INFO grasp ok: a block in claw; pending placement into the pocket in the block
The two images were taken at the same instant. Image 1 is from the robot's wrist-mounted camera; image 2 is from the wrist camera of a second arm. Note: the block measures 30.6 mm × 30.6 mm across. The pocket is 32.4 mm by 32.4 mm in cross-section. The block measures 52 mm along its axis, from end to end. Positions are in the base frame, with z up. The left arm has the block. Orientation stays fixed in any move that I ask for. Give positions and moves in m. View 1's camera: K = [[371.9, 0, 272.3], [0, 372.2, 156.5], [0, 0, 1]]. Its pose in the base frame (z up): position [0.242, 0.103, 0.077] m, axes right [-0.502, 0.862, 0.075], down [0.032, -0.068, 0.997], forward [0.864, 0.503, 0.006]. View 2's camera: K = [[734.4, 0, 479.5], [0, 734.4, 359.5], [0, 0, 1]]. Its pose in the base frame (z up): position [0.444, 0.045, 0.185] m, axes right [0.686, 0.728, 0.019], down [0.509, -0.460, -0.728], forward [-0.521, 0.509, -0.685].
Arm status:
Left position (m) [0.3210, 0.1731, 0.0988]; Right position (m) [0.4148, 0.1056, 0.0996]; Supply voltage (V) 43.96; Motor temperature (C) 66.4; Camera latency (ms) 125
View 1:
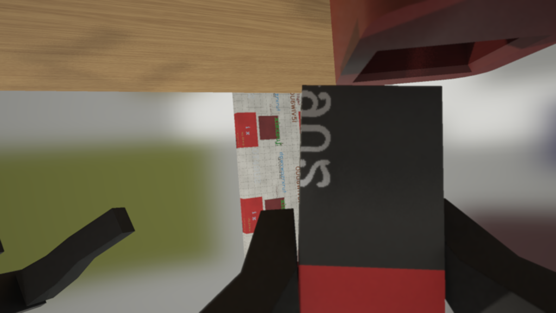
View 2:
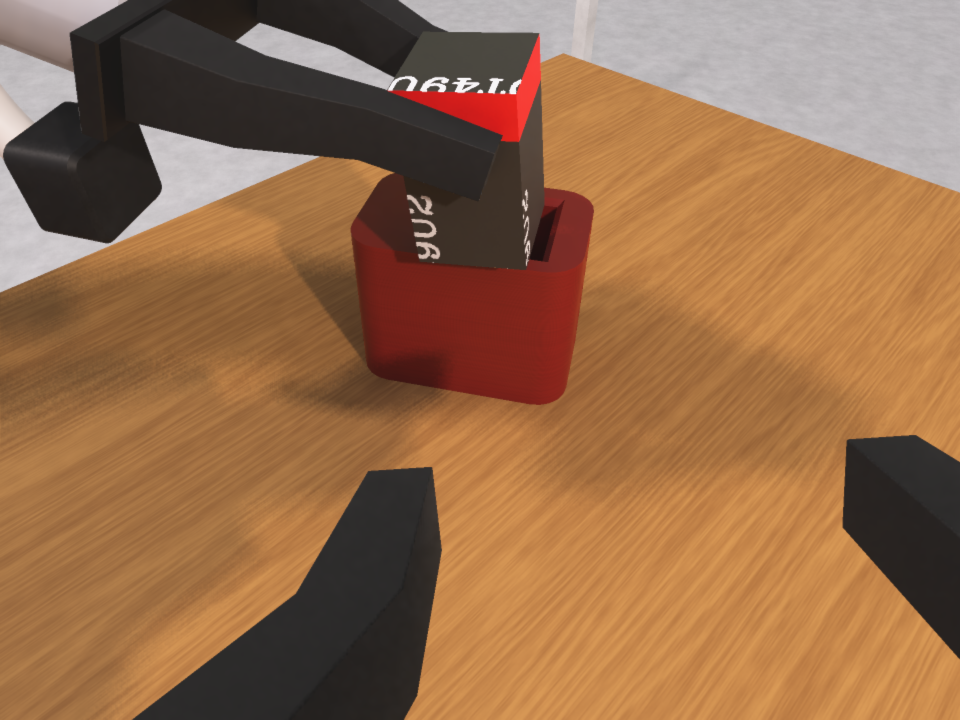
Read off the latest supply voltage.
43.96 V
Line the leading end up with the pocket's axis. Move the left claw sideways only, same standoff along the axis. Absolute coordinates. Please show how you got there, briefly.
Now at [0.3210, 0.1731, 0.0988]
Move by [-0.0101, 0.0169, 0.0000]
x: 0.3210 - 0.0101 = 0.3109
y: 0.1731 + 0.0169 = 0.1900
z: 0.0988 + 0.0000 = 0.0988
Answer: [0.3109, 0.1900, 0.0988]
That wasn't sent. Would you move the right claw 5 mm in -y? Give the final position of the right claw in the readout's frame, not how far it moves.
[0.4148, 0.1006, 0.0996]
